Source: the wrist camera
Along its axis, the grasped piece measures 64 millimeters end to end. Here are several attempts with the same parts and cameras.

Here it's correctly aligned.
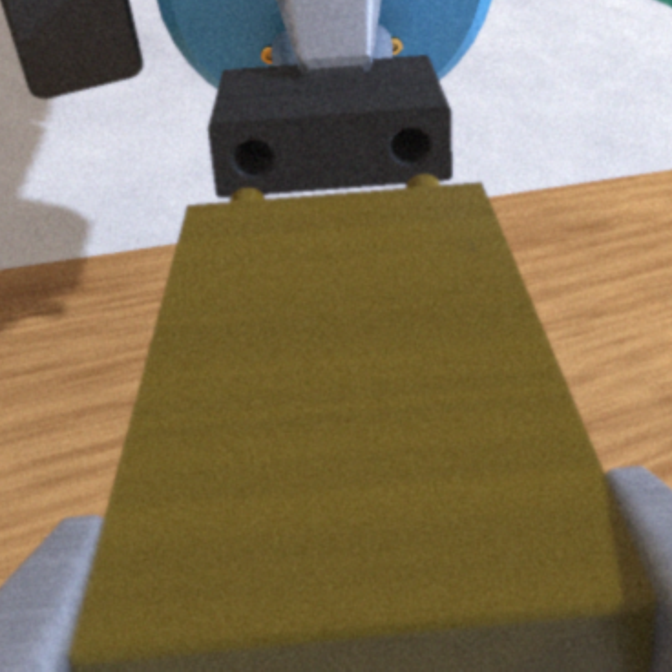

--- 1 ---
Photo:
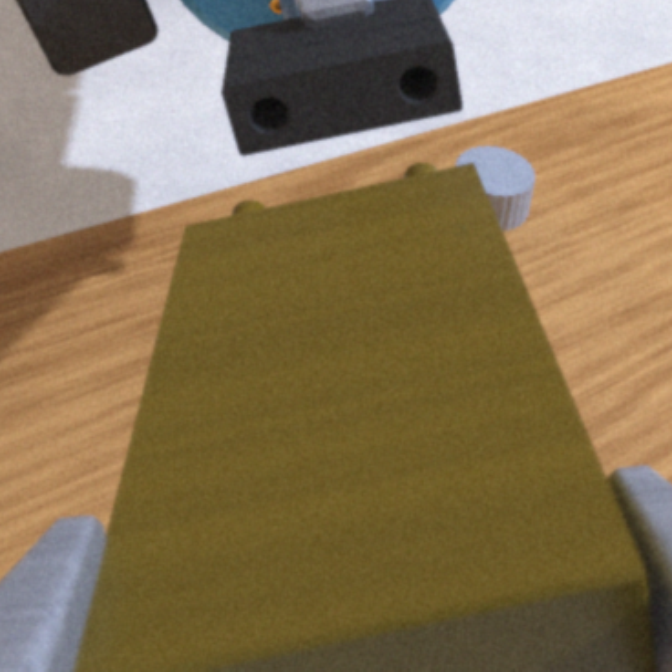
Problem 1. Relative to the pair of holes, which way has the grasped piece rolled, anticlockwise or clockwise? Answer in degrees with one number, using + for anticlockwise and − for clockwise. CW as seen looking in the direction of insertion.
1
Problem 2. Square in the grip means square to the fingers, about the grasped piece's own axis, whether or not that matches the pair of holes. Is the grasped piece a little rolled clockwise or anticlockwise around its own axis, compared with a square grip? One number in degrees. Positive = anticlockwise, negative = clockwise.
9
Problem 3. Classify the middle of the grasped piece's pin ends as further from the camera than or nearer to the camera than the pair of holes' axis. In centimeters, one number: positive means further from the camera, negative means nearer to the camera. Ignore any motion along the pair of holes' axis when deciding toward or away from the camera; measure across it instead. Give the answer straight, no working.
0.42
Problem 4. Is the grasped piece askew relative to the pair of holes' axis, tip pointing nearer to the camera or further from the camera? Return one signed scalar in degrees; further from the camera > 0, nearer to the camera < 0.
5
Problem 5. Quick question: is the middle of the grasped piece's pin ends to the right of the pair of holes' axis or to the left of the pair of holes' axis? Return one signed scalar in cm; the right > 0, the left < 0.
-0.30
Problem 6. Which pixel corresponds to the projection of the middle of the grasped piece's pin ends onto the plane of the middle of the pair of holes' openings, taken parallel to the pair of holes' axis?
(328, 124)

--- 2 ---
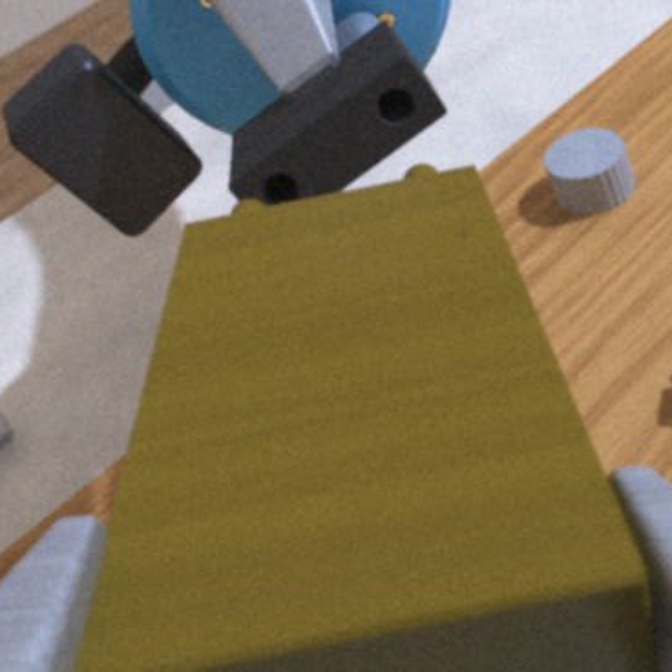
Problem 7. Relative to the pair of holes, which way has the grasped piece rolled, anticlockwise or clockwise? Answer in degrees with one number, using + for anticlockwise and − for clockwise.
-25
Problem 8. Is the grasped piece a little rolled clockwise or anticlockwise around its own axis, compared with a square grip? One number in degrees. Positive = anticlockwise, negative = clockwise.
8
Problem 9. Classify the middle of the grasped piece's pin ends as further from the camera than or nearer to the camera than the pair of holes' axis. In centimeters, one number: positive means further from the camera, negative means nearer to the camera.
-0.39
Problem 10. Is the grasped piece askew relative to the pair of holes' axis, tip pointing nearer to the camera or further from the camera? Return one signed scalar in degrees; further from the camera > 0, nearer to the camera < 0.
-2
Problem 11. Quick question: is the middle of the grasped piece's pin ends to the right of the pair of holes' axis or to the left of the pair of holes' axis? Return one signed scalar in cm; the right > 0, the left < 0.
-0.19
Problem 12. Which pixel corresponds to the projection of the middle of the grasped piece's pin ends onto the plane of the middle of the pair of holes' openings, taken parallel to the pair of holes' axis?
(323, 131)

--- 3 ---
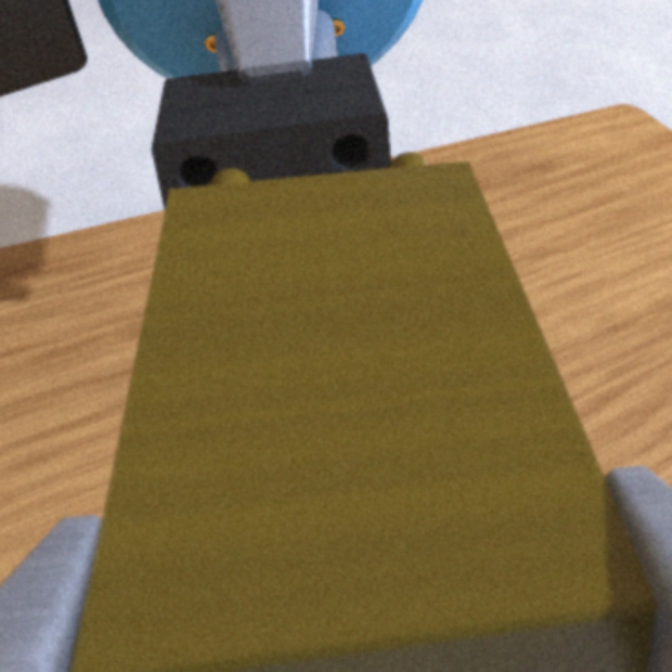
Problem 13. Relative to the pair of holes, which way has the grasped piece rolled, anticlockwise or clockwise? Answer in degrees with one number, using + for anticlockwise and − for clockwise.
-2
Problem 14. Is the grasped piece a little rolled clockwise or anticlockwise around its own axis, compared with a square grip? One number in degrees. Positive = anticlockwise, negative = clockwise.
0
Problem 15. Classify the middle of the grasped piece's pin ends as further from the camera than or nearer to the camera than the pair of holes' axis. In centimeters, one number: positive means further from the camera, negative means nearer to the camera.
-0.81
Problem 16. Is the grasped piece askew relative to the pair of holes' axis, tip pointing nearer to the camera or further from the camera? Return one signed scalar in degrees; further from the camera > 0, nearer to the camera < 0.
1
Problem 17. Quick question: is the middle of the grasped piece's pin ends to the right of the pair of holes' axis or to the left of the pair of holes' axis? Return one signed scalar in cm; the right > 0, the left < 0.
0.65
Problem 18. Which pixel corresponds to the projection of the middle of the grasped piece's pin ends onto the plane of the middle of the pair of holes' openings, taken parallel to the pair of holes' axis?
(310, 115)

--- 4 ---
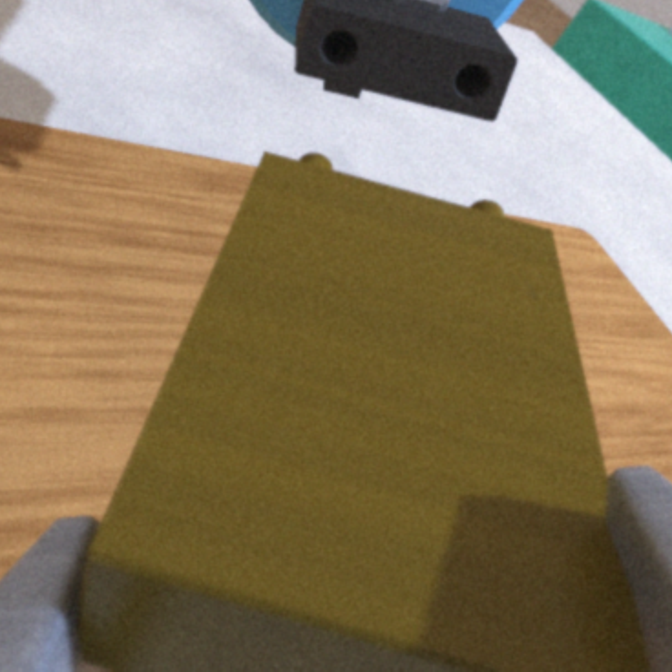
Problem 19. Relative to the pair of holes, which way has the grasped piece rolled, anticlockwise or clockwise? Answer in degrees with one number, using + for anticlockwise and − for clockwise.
2
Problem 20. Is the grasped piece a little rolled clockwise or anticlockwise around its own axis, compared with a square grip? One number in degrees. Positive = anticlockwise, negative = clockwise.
-17
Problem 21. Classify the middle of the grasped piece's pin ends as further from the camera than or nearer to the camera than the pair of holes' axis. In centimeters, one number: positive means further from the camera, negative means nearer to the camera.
0.51
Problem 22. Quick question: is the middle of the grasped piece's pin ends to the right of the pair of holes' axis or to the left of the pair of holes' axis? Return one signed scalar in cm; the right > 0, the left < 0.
-0.64
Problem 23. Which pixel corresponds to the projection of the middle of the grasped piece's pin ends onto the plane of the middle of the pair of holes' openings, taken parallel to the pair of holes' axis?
(379, 99)

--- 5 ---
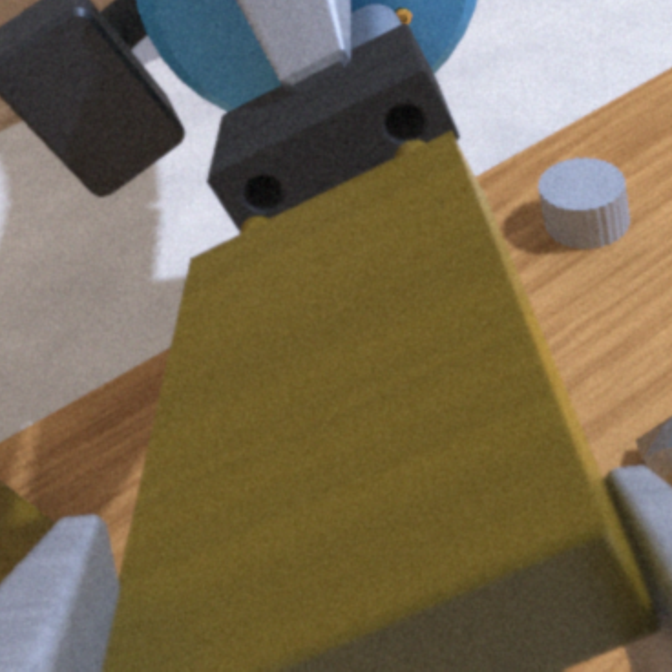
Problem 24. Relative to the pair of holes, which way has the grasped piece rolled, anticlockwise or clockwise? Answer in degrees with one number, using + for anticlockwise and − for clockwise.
0
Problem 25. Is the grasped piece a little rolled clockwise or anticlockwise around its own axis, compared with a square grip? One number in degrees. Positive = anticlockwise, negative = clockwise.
24
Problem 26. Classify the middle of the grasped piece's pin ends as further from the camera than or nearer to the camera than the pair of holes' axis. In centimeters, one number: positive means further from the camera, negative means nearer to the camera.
-0.01
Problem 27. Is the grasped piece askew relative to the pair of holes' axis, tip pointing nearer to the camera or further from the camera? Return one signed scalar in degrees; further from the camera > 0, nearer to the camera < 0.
0
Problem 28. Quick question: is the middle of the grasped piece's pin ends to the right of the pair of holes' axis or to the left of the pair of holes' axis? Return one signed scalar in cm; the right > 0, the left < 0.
-0.01
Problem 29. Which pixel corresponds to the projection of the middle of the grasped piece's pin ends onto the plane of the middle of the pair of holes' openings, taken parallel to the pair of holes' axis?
(332, 158)

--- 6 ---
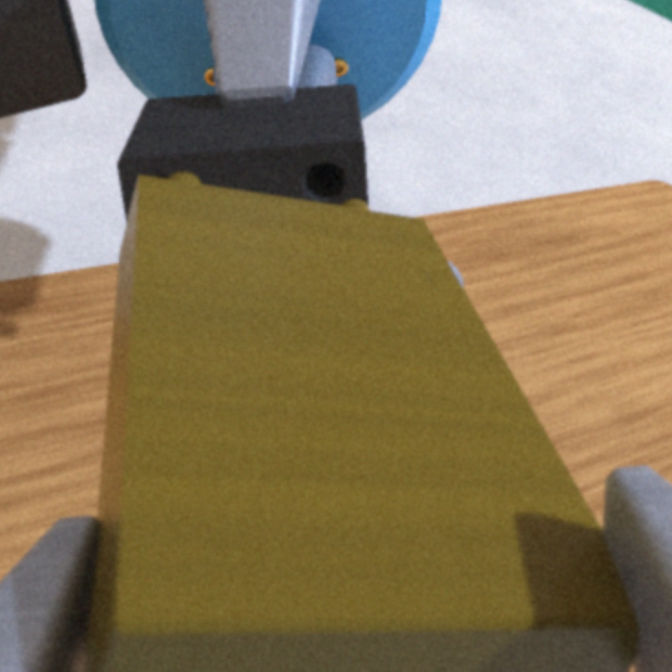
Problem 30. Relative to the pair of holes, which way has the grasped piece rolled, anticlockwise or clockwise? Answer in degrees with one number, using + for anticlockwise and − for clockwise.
-20
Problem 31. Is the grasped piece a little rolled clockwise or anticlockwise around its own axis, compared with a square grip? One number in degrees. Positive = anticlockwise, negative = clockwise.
-20
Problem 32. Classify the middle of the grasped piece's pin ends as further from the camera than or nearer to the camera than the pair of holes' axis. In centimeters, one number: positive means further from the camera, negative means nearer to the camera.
-0.48
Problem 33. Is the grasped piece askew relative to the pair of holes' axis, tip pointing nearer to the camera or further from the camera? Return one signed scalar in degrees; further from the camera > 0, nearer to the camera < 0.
1
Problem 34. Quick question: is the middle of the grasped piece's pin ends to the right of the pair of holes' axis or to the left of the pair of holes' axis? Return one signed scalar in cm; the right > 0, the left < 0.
0.38
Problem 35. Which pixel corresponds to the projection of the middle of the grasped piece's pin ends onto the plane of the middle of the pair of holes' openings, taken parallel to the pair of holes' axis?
(272, 163)

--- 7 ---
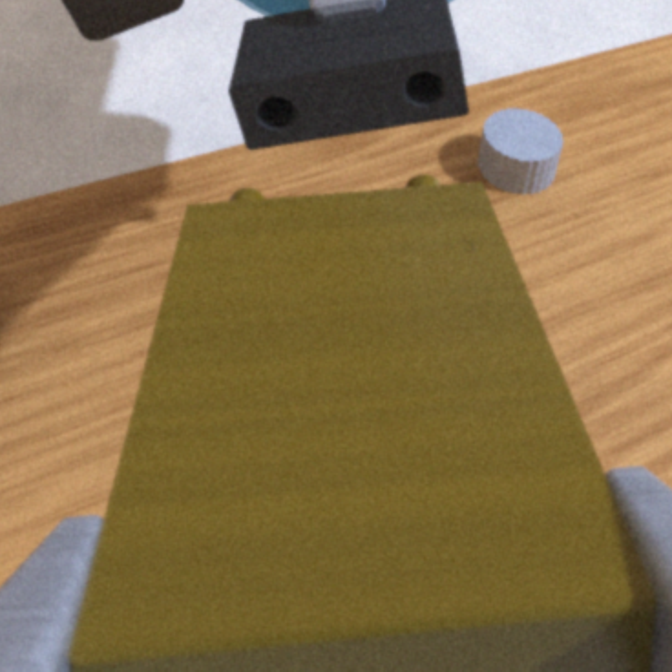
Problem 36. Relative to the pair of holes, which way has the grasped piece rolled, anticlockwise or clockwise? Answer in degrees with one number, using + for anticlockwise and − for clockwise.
-8
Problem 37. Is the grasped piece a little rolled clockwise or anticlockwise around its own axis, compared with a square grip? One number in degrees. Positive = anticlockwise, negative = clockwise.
0
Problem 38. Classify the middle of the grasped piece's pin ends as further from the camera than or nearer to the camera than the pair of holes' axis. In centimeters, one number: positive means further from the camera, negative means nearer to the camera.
0.18
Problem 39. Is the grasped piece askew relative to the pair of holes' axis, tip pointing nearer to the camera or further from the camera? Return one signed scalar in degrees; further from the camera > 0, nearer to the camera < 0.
11
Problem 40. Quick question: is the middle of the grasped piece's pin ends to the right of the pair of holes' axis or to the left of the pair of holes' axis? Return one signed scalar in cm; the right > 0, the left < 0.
-0.21
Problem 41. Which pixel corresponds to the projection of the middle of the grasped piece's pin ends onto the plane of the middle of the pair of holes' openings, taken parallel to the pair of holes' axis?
(337, 110)
